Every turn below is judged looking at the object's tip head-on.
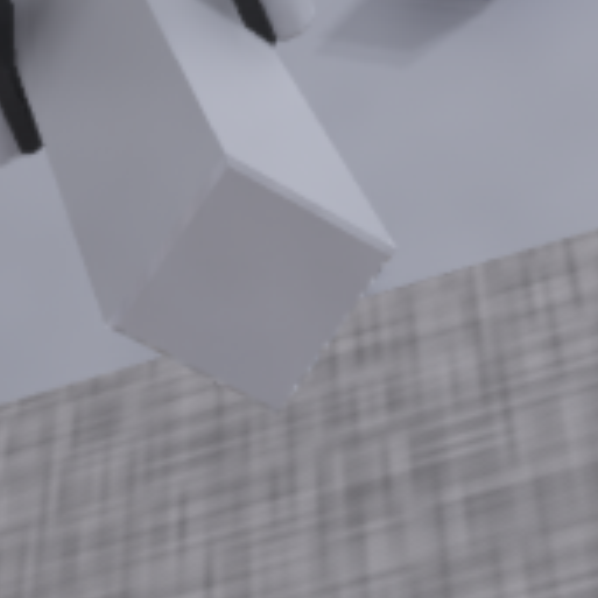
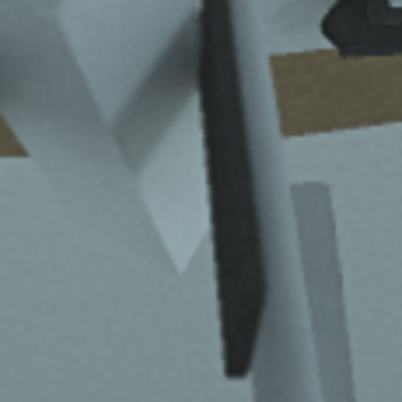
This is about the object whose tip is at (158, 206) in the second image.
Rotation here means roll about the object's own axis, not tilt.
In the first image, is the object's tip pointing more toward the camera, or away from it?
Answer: toward

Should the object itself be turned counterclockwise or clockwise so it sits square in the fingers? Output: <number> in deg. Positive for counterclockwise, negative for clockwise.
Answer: -30.3
